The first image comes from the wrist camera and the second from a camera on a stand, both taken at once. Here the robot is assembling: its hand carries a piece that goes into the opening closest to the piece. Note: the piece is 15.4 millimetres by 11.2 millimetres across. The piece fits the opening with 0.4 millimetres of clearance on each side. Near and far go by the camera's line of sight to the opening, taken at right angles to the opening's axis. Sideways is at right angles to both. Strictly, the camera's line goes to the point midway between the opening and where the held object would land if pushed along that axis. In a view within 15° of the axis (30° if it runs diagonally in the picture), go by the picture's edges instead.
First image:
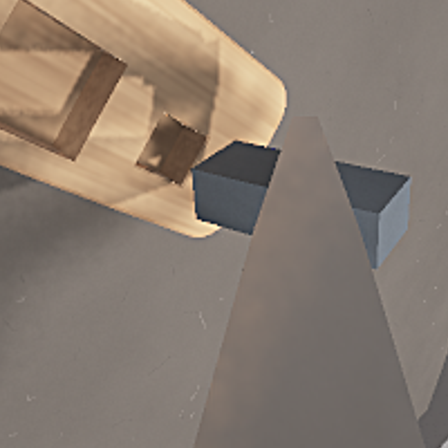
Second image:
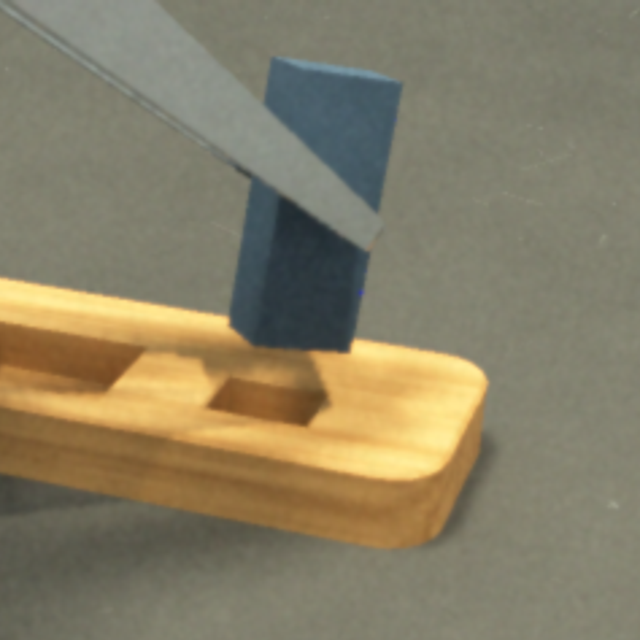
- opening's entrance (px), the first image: (173, 151)
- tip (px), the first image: (216, 178)
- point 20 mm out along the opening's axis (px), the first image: (242, 190)
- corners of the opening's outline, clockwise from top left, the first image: (164, 112), (208, 138), (182, 186), (136, 165)
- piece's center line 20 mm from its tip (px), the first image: (302, 200)
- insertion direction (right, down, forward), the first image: [-0.76, -0.34, 0.55]
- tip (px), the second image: (288, 339)
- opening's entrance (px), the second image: (266, 399)
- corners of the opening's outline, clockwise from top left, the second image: (229, 374), (329, 392), (306, 425), (202, 406)
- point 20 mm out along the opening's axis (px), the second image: (271, 275)
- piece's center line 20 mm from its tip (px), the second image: (313, 203)
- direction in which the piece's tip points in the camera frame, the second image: [-0.17, 0.91, 0.39]
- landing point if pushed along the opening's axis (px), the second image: (285, 404)
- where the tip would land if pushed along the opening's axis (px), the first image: (181, 158)
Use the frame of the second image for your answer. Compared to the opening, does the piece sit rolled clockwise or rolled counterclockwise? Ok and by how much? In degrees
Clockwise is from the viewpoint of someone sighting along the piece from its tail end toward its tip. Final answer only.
counterclockwise, 39°
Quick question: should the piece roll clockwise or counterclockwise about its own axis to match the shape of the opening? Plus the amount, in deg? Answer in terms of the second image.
clockwise, 39°
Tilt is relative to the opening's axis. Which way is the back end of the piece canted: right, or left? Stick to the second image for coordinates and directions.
It's canted right.
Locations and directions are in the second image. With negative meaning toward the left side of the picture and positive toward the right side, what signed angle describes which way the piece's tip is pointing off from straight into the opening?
-8°
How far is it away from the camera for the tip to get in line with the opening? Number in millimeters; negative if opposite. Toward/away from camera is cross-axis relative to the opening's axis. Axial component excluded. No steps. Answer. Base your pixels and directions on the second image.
2
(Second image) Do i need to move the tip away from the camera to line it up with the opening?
yes
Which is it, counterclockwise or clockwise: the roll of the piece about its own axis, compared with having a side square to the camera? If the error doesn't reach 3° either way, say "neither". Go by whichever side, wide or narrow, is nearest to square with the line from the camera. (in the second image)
counterclockwise
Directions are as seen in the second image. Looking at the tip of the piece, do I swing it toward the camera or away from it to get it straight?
Away
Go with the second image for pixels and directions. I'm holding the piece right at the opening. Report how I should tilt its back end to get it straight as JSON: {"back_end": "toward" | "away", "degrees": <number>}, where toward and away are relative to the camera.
{"back_end": "toward", "degrees": 12}
